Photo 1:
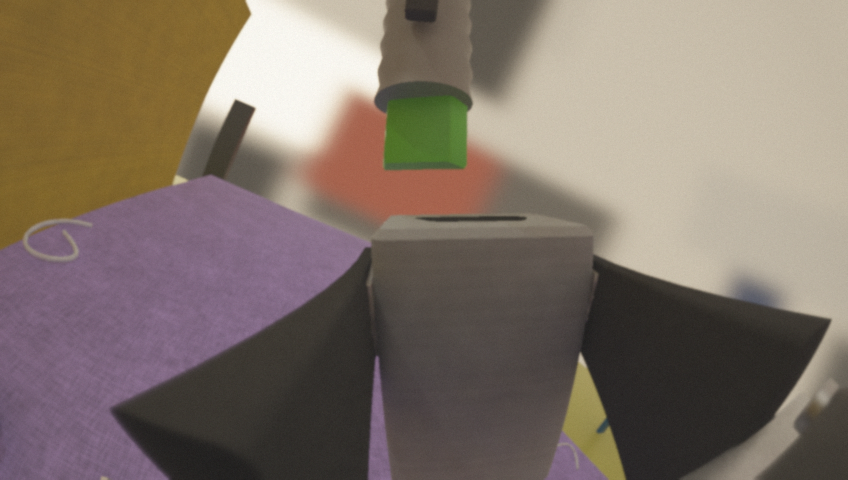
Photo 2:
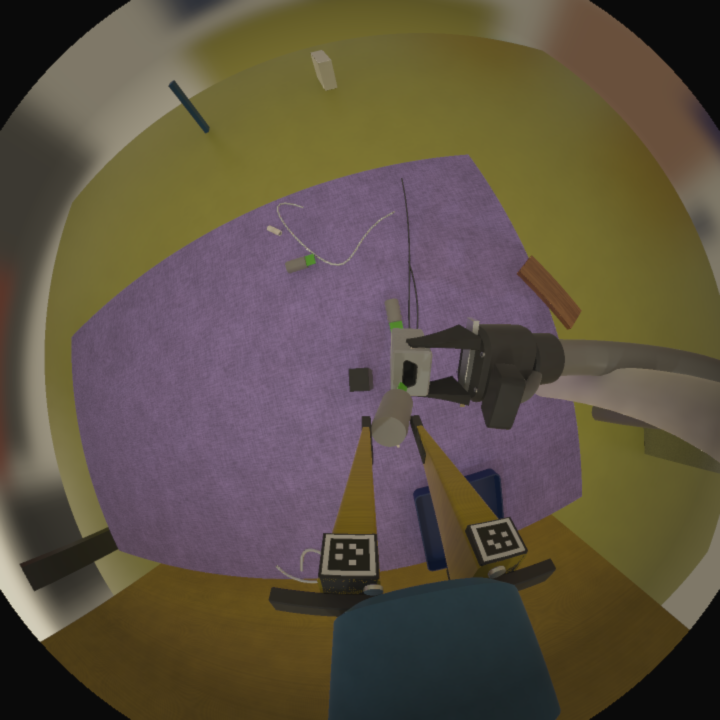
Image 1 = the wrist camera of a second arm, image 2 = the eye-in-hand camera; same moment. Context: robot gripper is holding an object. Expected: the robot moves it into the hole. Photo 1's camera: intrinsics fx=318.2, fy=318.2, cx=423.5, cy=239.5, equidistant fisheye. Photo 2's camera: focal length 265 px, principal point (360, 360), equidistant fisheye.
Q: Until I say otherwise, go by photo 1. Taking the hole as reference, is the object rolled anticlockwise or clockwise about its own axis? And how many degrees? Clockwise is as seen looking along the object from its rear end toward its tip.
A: 16 degrees clockwise
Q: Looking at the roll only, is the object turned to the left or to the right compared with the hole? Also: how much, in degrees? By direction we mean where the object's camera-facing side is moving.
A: 16 degrees left
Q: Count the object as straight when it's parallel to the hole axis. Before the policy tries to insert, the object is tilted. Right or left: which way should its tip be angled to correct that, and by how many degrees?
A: Right, 3 degrees
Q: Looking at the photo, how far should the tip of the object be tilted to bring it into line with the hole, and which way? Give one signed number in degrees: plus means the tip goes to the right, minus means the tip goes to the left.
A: 3°
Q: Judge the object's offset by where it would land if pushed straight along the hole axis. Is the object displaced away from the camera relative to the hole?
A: Yes
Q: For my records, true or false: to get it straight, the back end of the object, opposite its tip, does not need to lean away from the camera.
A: True
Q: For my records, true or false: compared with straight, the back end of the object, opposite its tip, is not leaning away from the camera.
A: False
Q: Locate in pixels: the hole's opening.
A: (475, 218)
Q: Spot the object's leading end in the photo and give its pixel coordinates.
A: (420, 166)
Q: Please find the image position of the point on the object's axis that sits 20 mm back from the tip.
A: (423, 90)
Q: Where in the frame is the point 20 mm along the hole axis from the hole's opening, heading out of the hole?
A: (473, 126)
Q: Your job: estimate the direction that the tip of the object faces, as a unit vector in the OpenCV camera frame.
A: [-0.04, 1.00, -0.02]
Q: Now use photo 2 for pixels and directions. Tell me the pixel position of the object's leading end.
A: (399, 394)
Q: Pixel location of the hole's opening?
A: (409, 374)
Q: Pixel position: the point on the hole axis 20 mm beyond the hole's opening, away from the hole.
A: (411, 386)
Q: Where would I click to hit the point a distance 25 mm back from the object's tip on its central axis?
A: (395, 409)
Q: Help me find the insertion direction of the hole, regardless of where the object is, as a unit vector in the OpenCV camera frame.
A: [0.10, -0.39, 0.92]
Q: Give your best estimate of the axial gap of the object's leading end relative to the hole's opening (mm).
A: 11.9
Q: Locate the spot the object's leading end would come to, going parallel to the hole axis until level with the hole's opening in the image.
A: (399, 386)
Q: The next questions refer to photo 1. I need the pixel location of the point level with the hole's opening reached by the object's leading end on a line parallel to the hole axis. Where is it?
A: (421, 216)
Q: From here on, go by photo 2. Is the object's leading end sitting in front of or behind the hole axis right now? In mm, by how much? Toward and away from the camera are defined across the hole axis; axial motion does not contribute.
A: 9.9 mm behind
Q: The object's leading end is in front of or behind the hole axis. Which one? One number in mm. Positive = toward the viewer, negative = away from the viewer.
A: -9.9
